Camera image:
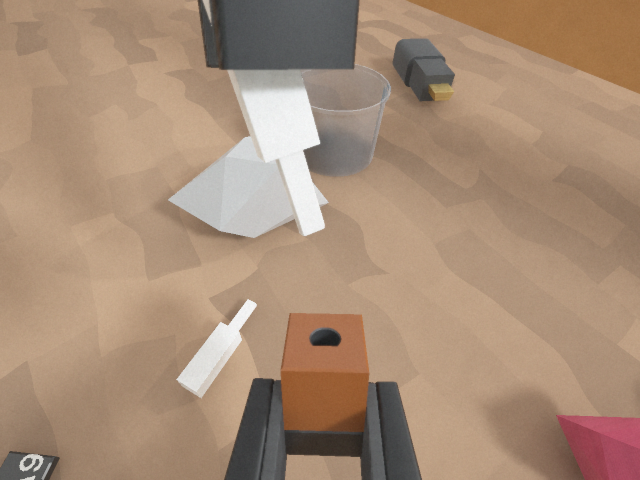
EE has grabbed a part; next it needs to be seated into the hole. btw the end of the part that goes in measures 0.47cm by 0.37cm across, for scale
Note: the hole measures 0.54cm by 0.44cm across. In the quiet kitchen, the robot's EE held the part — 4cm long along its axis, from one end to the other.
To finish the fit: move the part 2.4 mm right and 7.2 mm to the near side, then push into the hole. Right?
Not yet. Tilt the part's rear end 16° right, pivoting on its tip. Roll it 20° clockwise, as seen from its rear end. Then make that move, and guide it straight in.
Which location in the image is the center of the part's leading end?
(312, 229)
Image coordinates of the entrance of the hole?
(325, 338)
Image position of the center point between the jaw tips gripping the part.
(272, 68)
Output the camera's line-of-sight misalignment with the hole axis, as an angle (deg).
47
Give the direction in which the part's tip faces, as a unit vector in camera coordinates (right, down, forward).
[0.27, 0.87, 0.42]
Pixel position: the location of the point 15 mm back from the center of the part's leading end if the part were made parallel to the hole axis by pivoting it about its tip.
(311, 145)
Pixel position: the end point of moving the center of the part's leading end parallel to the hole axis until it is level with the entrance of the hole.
(312, 312)
